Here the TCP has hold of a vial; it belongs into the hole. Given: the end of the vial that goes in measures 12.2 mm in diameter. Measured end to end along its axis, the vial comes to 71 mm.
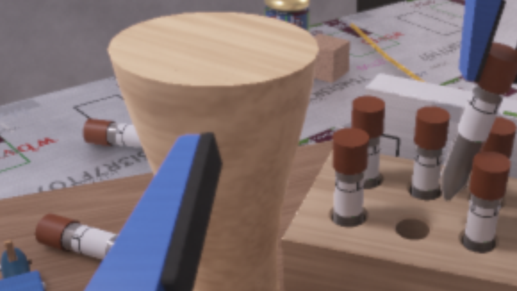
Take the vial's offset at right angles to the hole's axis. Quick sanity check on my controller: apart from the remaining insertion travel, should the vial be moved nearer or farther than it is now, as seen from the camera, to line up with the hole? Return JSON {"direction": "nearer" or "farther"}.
{"direction": "nearer"}

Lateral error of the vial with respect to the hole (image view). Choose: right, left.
Right

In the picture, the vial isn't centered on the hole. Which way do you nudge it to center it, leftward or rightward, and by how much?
Leftward, 12.8 mm

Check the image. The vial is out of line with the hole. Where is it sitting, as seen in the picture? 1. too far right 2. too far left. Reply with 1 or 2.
1

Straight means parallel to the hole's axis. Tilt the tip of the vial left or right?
Right

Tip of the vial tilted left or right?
Left
